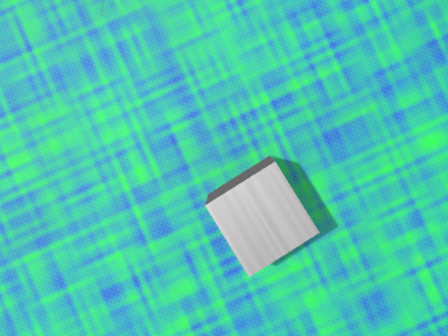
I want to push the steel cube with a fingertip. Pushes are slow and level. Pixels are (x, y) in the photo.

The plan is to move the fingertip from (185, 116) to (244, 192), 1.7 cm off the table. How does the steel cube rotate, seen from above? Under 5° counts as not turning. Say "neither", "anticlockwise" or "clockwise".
neither
